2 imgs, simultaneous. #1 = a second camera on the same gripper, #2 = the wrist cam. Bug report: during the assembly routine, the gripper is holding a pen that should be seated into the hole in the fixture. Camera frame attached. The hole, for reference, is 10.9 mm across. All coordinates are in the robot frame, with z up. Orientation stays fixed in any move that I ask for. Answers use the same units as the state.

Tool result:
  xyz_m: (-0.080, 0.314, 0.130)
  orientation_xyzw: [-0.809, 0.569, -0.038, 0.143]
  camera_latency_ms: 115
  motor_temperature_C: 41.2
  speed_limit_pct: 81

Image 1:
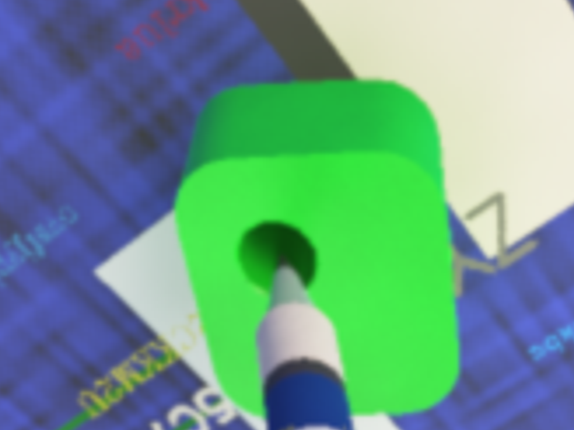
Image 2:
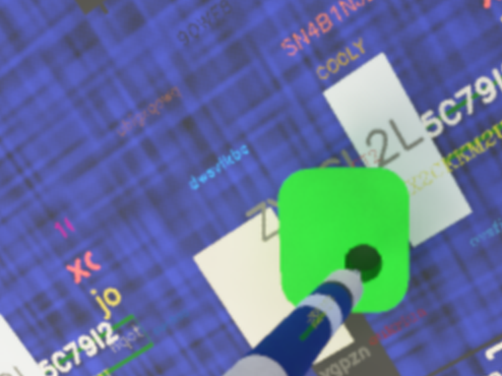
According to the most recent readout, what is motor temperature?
41.2 C
